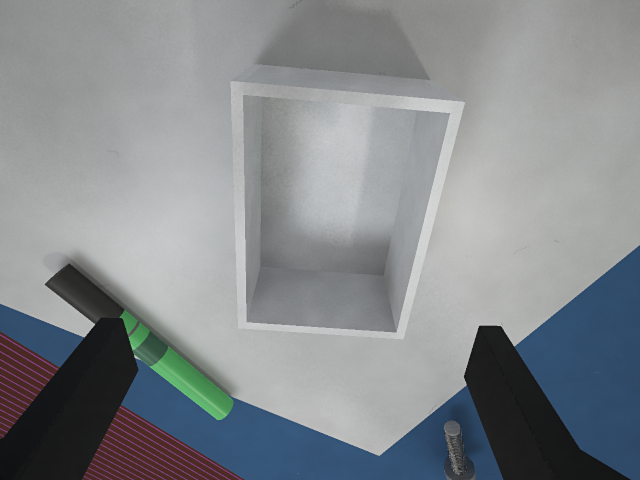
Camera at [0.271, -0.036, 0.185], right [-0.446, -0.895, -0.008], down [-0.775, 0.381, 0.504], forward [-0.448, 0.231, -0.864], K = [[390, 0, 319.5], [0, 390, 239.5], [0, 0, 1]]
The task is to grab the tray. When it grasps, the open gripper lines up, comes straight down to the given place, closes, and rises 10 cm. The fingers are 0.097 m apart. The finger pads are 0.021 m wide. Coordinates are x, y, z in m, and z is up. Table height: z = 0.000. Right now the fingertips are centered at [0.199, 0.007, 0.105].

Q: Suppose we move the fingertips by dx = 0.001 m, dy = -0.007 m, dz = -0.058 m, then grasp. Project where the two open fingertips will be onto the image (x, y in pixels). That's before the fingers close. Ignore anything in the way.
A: [204, 233] and [441, 238]

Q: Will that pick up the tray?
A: Yes.
